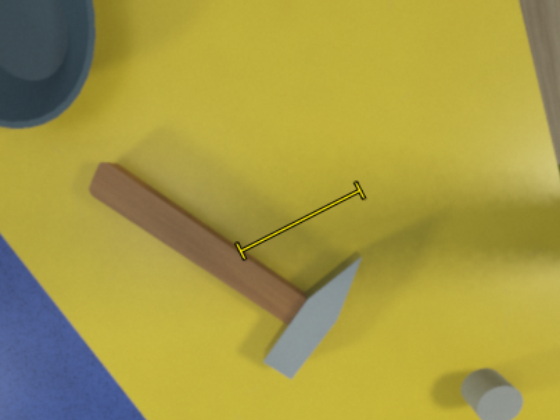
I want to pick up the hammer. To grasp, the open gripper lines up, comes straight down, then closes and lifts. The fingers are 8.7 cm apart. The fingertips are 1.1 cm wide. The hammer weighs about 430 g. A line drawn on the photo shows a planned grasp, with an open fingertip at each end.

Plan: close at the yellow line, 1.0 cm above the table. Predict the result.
A finger hits the hammer on the way in.
